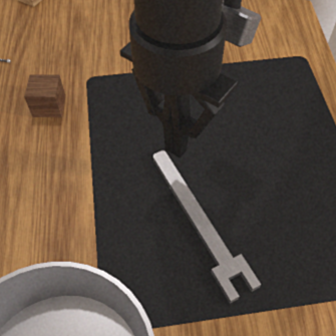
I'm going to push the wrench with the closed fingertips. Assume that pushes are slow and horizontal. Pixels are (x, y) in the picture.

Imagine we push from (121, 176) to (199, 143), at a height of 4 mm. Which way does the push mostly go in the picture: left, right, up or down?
right

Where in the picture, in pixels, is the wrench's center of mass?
(201, 224)

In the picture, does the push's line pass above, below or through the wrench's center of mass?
Above it

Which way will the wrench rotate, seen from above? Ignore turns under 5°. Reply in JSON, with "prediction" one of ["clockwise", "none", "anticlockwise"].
{"prediction": "clockwise"}
